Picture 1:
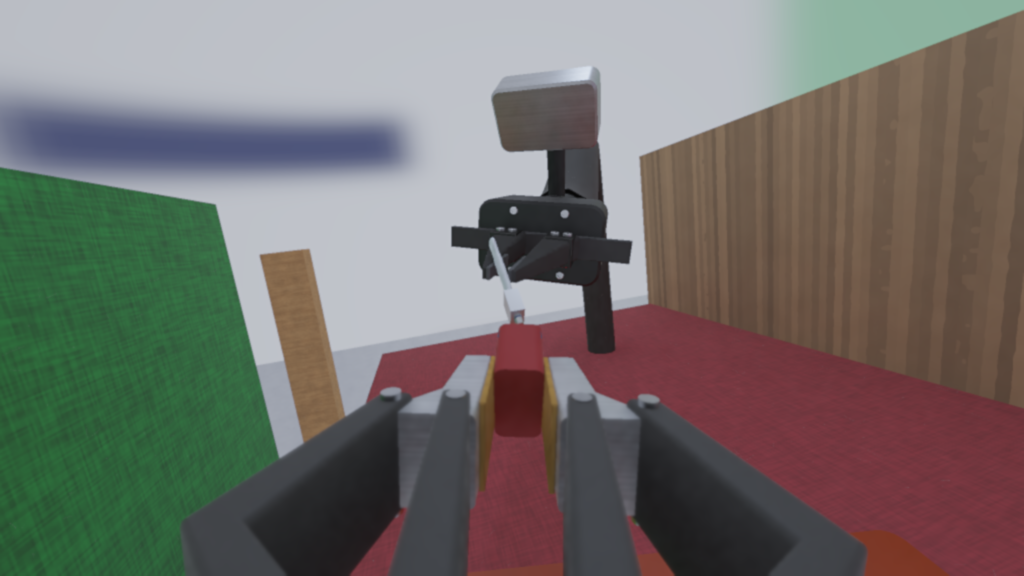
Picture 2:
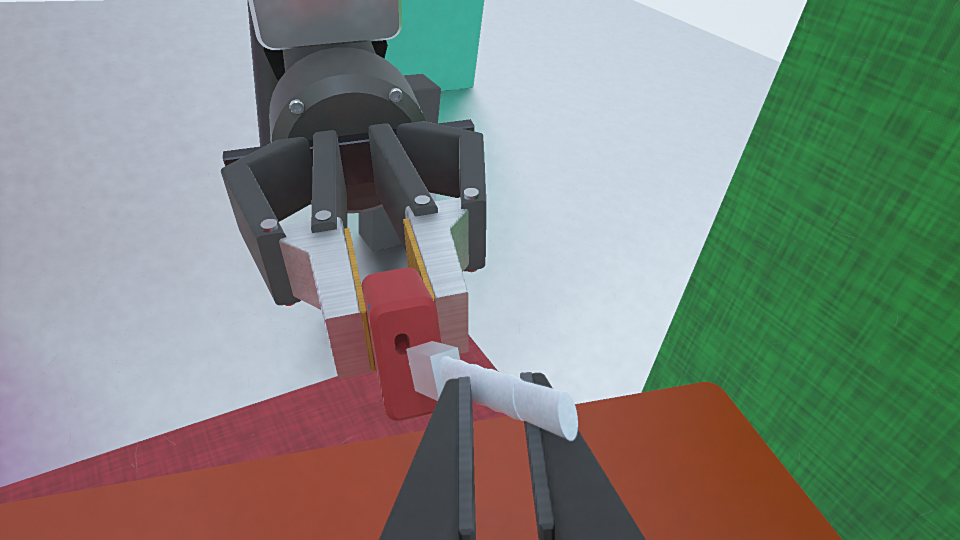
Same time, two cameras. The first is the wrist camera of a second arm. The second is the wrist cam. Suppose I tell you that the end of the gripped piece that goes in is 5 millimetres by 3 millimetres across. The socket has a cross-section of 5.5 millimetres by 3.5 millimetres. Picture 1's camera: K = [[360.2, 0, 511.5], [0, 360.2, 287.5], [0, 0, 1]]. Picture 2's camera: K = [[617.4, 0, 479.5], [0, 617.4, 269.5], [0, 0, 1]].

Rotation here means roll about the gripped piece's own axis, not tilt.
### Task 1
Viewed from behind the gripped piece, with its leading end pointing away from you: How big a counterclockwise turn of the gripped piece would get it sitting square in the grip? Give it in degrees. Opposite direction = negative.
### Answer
-7.7
